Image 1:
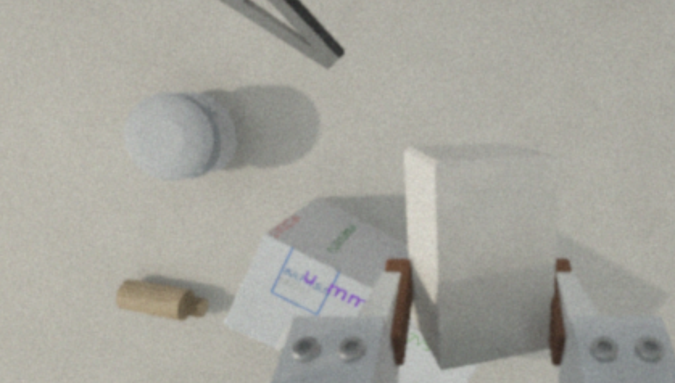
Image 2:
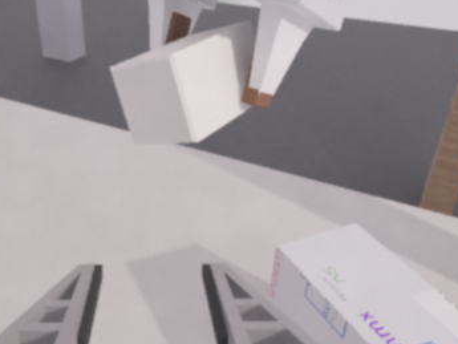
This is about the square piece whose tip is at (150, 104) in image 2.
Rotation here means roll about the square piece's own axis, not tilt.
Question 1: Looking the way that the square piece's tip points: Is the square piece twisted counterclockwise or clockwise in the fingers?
clockwise

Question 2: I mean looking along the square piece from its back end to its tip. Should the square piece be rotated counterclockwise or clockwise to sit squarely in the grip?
counterclockwise

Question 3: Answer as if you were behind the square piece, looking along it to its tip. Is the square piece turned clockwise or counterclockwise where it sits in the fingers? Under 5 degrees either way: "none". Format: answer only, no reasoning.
clockwise

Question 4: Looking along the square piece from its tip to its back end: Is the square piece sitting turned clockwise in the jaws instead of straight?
no
